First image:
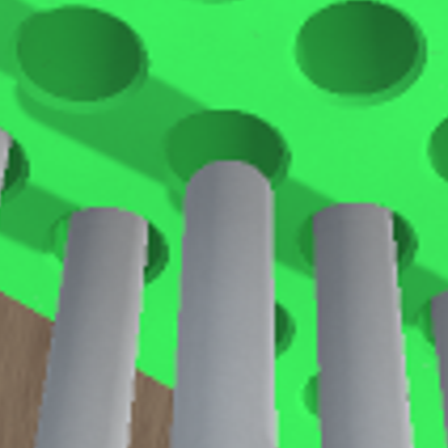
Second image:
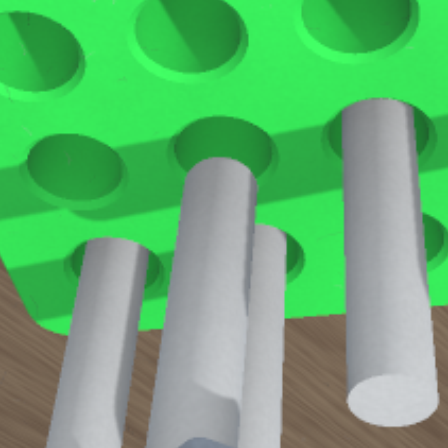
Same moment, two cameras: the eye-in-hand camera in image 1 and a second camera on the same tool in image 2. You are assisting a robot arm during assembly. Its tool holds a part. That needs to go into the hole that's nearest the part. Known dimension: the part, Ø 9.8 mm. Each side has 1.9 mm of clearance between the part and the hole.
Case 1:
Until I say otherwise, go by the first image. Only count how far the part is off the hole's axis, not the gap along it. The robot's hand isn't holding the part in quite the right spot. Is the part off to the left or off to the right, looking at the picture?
It's off to the right.
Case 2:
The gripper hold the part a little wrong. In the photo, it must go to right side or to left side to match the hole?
Left side
